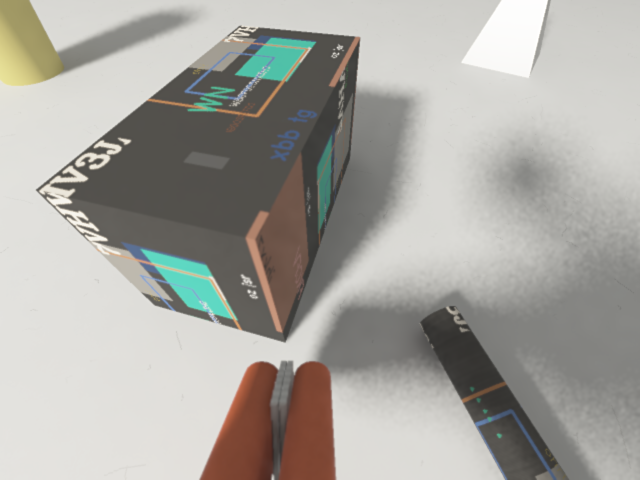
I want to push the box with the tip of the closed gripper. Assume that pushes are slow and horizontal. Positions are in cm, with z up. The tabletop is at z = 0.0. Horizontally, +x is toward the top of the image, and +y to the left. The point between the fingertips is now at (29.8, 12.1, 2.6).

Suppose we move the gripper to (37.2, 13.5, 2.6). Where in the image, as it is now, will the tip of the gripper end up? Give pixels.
(267, 209)

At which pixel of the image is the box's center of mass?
(260, 167)

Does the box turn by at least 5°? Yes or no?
No

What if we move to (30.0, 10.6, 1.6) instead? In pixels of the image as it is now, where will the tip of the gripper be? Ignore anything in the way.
(338, 395)

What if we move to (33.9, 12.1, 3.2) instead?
(294, 263)

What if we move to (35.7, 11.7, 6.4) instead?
(301, 158)

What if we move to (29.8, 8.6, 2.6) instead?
(407, 396)

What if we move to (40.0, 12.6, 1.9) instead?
(291, 180)
